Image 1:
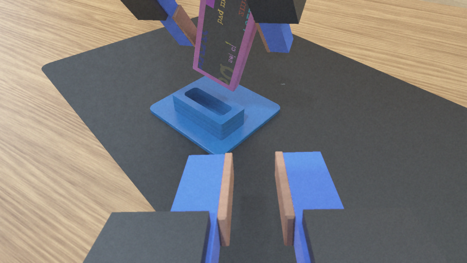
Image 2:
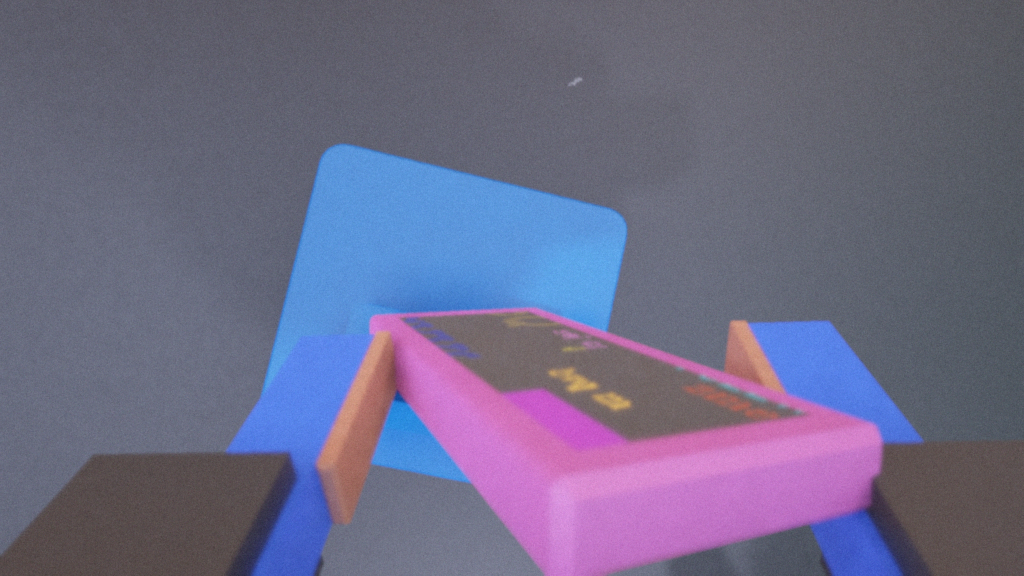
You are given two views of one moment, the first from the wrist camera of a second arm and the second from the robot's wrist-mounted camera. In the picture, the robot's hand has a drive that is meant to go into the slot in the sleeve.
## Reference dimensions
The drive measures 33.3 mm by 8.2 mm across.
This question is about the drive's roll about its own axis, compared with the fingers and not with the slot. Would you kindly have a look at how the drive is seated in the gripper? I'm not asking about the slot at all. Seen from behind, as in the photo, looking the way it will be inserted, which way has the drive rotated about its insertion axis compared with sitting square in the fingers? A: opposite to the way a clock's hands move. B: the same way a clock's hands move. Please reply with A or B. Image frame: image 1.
B
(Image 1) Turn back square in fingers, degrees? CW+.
-4°
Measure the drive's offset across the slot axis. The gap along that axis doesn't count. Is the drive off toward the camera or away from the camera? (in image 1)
away from the camera
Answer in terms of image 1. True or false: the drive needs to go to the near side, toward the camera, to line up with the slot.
True
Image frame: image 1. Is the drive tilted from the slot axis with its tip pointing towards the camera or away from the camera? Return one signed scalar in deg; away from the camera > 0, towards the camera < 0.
17
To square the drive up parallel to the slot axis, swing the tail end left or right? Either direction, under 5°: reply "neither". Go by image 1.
Left
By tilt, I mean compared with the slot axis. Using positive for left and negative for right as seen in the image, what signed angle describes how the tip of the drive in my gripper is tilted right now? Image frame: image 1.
9°
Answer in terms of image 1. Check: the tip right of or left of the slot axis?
Right
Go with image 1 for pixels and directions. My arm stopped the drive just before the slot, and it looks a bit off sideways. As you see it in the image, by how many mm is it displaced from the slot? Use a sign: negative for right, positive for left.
-6.1 mm
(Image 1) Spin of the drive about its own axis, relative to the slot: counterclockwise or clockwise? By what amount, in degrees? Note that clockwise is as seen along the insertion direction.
Counterclockwise, 14°
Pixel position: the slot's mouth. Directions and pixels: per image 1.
(207, 100)
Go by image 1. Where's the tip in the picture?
(215, 77)
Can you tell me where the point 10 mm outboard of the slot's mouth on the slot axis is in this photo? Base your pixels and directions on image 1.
(206, 88)
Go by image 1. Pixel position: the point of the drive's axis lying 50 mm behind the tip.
(228, 17)
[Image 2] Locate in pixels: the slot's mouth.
(455, 382)
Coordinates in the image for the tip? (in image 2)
(457, 331)
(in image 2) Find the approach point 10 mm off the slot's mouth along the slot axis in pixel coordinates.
(456, 387)
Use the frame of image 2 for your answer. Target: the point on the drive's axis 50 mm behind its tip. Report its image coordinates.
(587, 408)
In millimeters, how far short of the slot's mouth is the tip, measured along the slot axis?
12.7 mm
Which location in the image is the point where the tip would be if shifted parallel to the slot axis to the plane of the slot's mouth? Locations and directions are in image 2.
(456, 329)
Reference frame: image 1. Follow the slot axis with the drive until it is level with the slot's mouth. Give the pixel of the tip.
(215, 92)
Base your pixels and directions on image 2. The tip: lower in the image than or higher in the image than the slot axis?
Higher
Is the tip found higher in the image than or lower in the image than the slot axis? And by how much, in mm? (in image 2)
Higher, 11.1 mm
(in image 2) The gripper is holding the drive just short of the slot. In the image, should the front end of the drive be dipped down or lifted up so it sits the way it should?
down
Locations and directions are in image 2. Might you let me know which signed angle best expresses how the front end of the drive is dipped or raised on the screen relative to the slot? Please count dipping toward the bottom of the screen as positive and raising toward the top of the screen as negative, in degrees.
-9°
